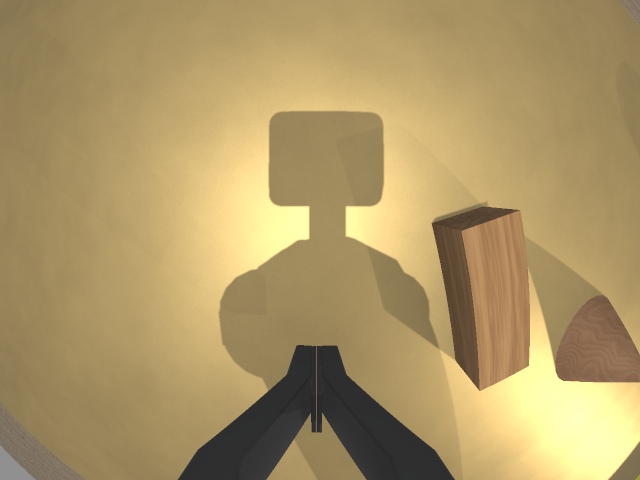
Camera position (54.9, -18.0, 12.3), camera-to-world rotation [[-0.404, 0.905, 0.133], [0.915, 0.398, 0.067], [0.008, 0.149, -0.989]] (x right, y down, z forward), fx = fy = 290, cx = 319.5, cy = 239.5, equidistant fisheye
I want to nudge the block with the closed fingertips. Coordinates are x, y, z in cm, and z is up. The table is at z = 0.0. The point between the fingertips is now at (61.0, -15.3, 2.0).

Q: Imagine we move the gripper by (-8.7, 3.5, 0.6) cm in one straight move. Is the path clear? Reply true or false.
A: false

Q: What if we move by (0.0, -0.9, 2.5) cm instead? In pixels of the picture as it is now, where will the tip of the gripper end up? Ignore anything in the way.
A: (291, 395)

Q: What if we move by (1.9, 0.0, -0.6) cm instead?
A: (300, 388)

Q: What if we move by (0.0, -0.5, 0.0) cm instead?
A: (305, 360)

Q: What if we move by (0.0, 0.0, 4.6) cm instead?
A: (316, 449)

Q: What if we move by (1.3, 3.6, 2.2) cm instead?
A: (387, 443)
